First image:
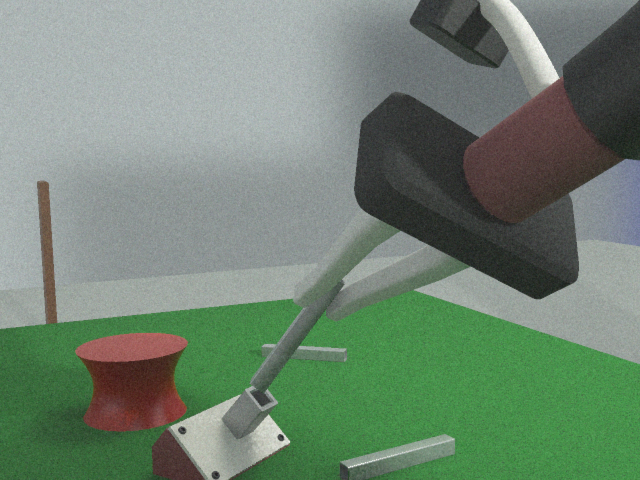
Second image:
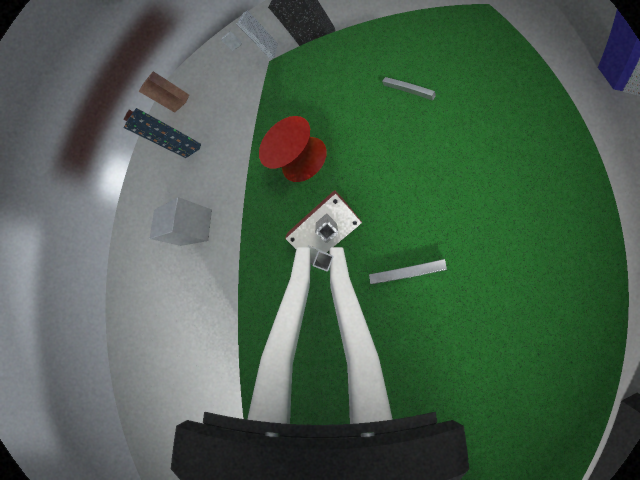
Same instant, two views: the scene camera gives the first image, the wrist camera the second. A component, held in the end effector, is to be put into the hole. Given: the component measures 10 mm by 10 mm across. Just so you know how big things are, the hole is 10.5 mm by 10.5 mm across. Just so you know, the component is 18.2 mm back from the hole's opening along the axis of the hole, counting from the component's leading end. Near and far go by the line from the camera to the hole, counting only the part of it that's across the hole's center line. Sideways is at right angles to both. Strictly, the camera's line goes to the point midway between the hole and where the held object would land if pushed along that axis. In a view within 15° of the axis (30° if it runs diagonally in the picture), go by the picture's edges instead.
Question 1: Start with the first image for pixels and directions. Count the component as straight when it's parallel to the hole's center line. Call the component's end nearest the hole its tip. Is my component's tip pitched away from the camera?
No.

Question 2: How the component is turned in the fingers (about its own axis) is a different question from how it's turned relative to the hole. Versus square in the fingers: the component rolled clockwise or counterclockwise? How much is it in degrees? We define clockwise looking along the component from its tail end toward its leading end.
21 degrees clockwise

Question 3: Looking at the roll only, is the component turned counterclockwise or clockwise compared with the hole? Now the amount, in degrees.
25 degrees counterclockwise

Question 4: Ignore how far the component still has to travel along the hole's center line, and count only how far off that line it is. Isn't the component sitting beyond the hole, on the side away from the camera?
No
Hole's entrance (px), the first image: [261, 396]
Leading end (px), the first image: [257, 386]
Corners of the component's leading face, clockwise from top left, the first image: [251, 378], [265, 388], [263, 393], [249, 383]
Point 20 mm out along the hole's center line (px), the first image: [279, 375]
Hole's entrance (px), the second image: [326, 232]
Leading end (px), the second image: [311, 251]
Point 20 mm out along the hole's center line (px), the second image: [327, 239]
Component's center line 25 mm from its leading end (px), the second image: [314, 253]
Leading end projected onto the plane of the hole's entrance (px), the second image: [312, 244]
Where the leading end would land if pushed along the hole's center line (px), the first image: [241, 405]

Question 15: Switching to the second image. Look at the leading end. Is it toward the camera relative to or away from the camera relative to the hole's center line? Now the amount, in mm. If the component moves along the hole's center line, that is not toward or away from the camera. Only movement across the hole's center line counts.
12.9 mm away

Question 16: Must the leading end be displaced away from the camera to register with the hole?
No
